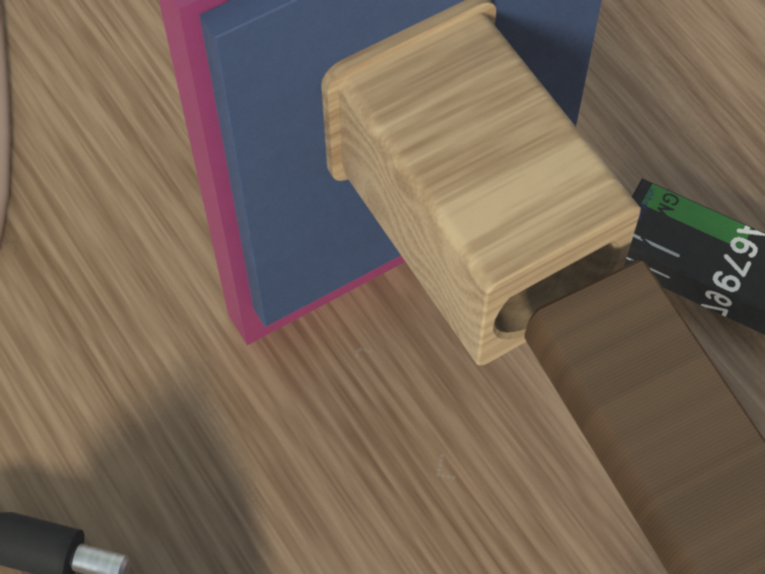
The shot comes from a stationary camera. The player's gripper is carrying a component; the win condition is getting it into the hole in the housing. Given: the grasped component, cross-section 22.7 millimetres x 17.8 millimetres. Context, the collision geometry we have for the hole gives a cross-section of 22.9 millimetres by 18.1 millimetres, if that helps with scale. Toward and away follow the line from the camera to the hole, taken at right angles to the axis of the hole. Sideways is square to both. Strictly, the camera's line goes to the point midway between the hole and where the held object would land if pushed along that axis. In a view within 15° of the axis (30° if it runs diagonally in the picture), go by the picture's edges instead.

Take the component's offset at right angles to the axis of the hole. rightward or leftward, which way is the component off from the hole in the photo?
rightward

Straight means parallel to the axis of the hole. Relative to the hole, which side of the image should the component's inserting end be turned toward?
Left
